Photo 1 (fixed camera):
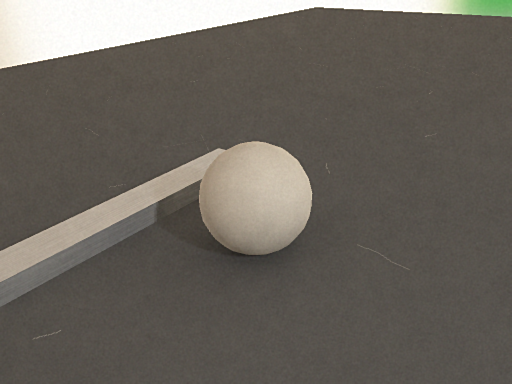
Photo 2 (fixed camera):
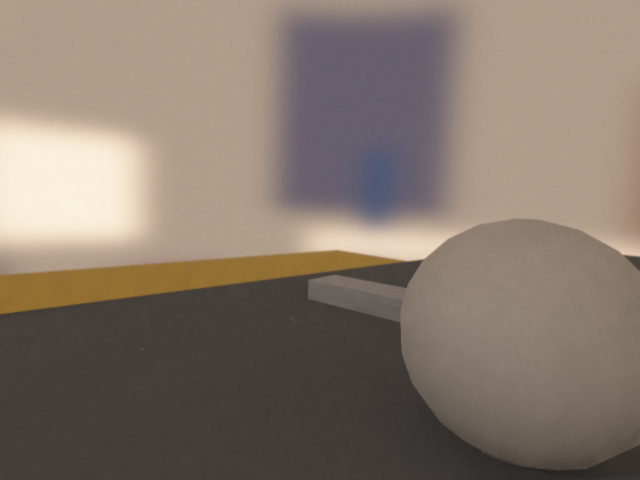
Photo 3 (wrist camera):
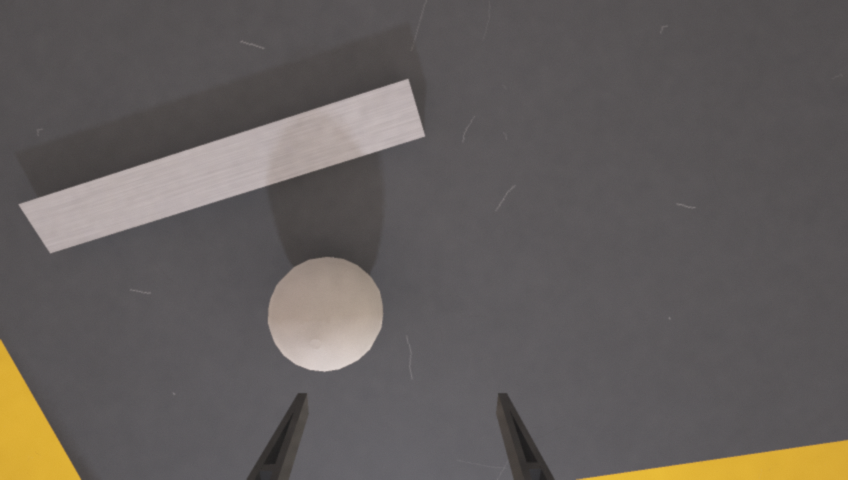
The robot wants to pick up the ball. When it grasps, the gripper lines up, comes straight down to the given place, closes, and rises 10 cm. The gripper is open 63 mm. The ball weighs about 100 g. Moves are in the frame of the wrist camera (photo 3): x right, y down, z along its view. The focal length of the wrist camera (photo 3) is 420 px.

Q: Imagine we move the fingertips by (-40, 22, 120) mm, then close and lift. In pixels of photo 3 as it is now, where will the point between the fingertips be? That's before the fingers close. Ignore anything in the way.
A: (348, 363)

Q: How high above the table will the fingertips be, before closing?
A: 46 mm

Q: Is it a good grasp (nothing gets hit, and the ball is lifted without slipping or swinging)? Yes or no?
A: No

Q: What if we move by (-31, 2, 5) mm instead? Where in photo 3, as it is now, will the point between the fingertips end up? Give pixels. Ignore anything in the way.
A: (315, 405)

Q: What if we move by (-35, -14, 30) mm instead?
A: (320, 339)
